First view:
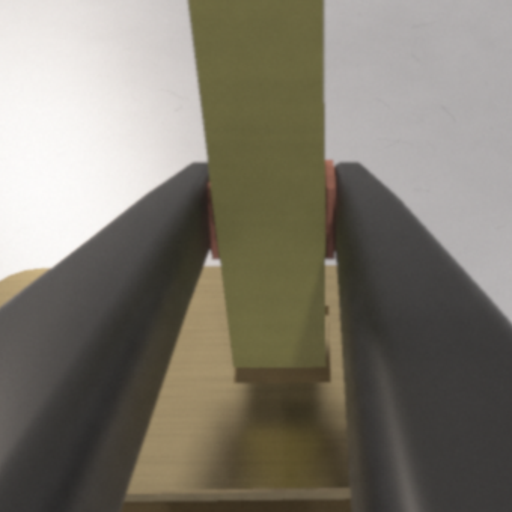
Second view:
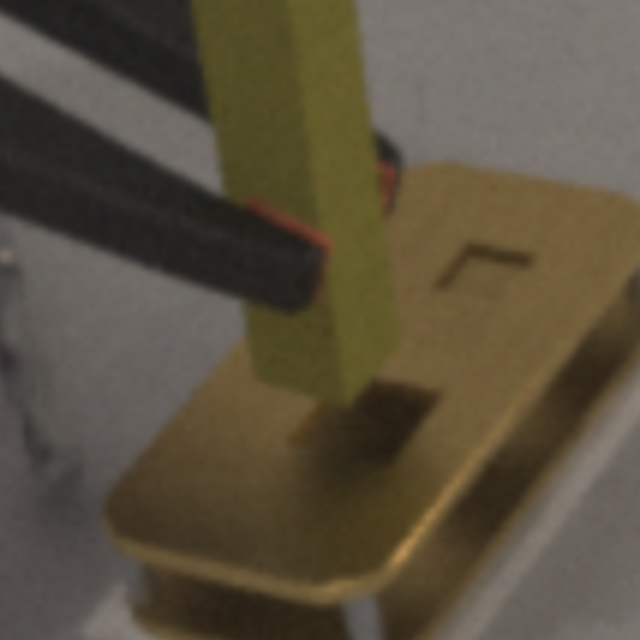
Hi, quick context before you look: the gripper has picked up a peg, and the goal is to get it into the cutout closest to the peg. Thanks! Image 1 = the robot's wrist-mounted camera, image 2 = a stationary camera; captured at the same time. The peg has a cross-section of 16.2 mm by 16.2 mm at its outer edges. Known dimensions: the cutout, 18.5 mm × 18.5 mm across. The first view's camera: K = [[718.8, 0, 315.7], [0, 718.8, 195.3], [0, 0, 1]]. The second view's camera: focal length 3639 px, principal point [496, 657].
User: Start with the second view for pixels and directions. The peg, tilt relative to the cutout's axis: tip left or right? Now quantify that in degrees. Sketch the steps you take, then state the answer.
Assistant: Tip at [327, 362]
50 mm back along its center line: [287, 87]
If it were straight, that would be at [263, 84]
The difference has a component of 22.3 px right
At about 7.05 px/mm, that's 22.3 / 7.05 = 3.2 mm
Its rear end leans asin(3.2 / 50) = 4° that way, so its tip points left
Final answer: left, 4 degrees
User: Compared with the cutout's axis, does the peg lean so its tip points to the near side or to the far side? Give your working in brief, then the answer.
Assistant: Tip at [327, 362]
50 mm back along its center line: [287, 87]
If it were straight, that would be at [263, 84]
The difference has a component of 7.1 px to the near side
At about 3.76 px/mm, that's 7.1 / 3.76 = 1.9 mm
Its rear end leans asin(1.9 / 50) = 2° that way, so its tip points to the far side
Final answer: far side
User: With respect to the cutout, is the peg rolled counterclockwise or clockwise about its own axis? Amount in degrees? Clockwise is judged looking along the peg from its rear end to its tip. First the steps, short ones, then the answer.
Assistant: Across its tip, its midline runs from [282, 349] to [374, 375]
Matched to the cutout, that would run from [281, 350] to [374, 375]
So it's rolled about 1° clockwise
Final answer: clockwise, 1 degree
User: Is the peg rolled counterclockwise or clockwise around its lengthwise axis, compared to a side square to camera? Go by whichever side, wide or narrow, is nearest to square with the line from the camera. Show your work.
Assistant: Across its tip, its midline runs from [282, 349] to [374, 375]
Square to the camera, that would run from [274, 370] to [380, 354]
So it's rolled about 36° clockwise
Final answer: clockwise
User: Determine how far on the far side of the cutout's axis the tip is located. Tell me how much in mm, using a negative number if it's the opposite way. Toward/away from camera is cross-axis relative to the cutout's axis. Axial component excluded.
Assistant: 2.9
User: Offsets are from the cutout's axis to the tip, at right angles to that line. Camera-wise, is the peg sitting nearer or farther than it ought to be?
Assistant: farther
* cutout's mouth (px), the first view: [283, 342]
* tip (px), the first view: [281, 332]
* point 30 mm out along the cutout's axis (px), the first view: [278, 235]
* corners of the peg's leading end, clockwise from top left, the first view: [240, 300], [324, 299], [325, 366], [233, 367]
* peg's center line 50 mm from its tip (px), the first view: [267, 94]
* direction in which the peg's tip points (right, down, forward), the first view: [0.01, 0.79, 0.61]
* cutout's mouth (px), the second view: [365, 418]
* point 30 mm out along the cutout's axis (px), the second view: [329, 258]
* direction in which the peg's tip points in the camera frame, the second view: [0.08, 0.72, 0.68]
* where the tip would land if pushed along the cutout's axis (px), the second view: [339, 412]
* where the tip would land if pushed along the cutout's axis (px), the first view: [282, 362]
